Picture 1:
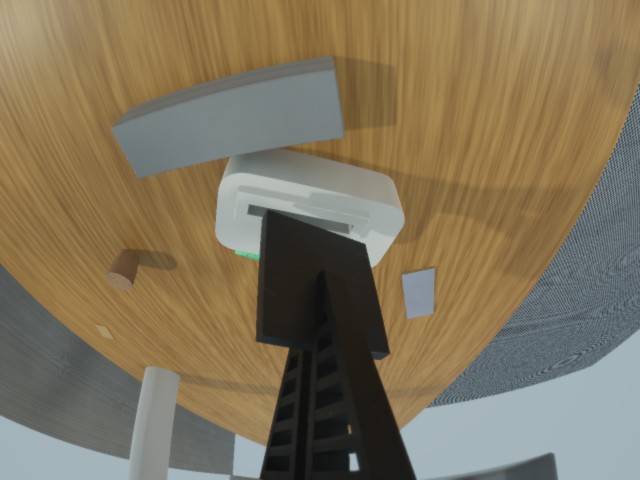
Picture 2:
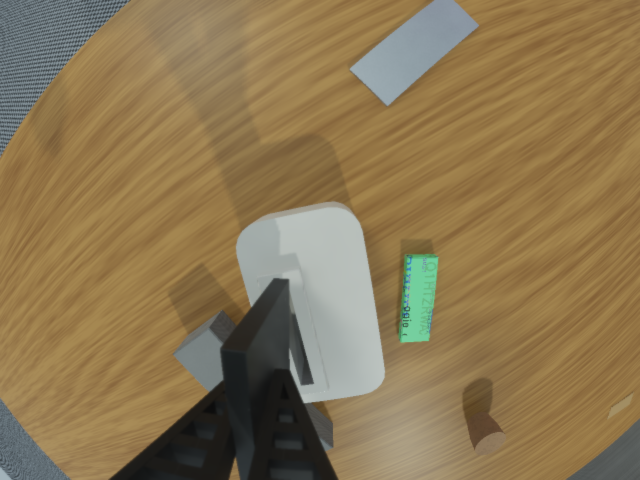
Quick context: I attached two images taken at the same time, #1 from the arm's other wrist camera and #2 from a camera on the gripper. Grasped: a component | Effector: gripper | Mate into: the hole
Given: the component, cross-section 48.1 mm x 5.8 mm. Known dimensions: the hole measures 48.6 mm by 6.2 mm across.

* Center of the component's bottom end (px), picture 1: (316, 231)
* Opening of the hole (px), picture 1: (301, 219)
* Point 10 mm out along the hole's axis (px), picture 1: (300, 235)
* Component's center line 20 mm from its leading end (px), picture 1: (320, 268)
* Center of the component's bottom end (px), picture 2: (282, 337)
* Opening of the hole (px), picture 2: (294, 339)
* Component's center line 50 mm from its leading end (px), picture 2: (247, 423)
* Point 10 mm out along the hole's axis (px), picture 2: (292, 352)
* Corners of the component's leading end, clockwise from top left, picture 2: (273, 277), (289, 278), (290, 388), (276, 387)
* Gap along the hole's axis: 8.3 mm
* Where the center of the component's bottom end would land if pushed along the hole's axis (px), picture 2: (284, 327)
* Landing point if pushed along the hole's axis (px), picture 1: (316, 218)
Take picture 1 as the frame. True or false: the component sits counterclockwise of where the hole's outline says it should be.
False.
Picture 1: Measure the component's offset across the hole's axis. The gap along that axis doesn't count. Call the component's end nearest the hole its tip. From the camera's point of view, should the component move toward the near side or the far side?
Toward the far side.
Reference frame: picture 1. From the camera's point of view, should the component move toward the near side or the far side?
Toward the far side.
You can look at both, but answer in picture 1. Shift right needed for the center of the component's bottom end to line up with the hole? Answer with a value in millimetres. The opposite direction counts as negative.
-6.8
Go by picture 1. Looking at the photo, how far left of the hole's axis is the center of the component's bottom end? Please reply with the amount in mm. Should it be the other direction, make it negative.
-6.8
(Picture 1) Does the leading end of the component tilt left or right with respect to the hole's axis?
Left
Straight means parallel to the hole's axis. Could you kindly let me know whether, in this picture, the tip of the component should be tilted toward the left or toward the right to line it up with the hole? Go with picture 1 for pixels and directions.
The tip should be tilted toward the right.
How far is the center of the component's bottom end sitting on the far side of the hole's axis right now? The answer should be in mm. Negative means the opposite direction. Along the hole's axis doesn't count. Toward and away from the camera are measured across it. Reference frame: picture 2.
-4.6
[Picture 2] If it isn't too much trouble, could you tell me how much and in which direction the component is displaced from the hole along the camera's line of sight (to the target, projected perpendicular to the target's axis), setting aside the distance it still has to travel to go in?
4.6 mm toward the camera
